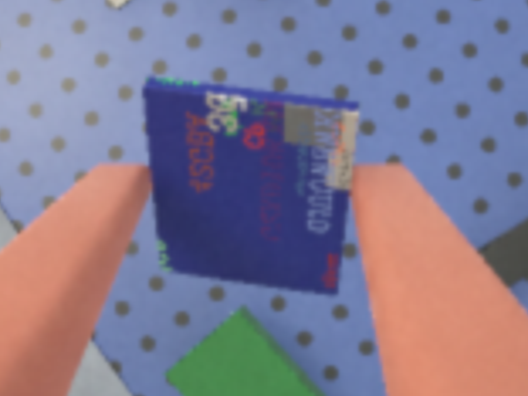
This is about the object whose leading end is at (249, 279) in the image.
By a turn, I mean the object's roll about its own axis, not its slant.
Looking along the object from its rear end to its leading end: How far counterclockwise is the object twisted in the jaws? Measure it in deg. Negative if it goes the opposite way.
-8.8
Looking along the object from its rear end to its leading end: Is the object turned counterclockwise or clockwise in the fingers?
clockwise
